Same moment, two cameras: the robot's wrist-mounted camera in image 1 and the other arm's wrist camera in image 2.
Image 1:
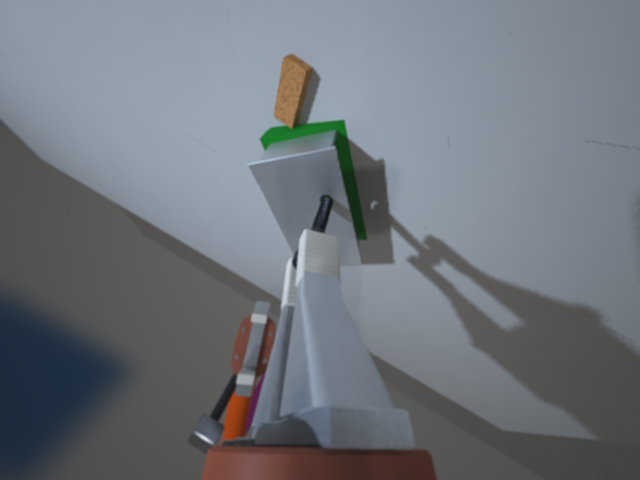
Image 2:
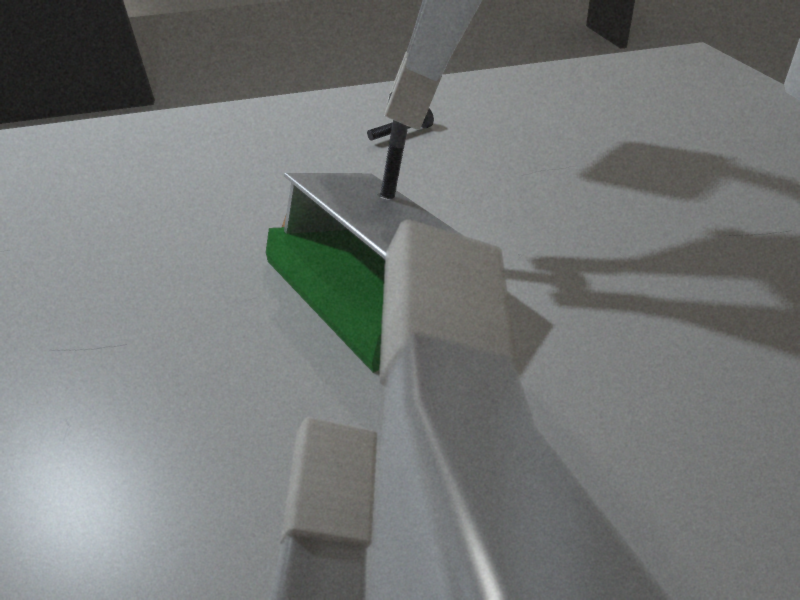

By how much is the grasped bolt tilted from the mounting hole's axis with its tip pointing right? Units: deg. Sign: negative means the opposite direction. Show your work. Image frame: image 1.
Tip at (327, 201)
20 mm back along its center line: (320, 222)
If it were straight, that would be at (322, 222)
The difference has a component of 1.9 px left
At about 1.73 px/mm, that's 1.9 / 1.73 = 1.1 mm
Its rear end leans asin(1.1 / 20) = 3° that way, so its tip points right
So: +3
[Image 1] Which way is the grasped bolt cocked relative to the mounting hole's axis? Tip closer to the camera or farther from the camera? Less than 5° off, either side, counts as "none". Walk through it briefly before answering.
If it were straight, the grasped bolt would be seen about 38° from end-on
It's seen about 41° from end-on
Its rear end leans 41 - 38 = 3° farther from the camera, so its tip points closer to the camera
So: none
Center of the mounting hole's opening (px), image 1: (326, 200)
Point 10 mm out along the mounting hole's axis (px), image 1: (323, 210)
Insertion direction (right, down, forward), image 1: [0.16, -0.68, 0.71]
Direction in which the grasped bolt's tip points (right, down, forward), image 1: [0.22, -0.71, 0.67]
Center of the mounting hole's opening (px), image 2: (385, 196)
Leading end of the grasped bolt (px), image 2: (387, 195)
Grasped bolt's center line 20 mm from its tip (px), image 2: (394, 158)
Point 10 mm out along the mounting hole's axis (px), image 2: (389, 177)
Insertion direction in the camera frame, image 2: [-0.23, 0.86, 0.46]
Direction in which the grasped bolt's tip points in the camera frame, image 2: [-0.18, 0.83, 0.52]
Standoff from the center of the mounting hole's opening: 0.4 mm
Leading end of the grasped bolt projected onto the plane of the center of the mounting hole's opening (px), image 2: (387, 196)
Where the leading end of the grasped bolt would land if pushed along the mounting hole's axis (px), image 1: (327, 200)
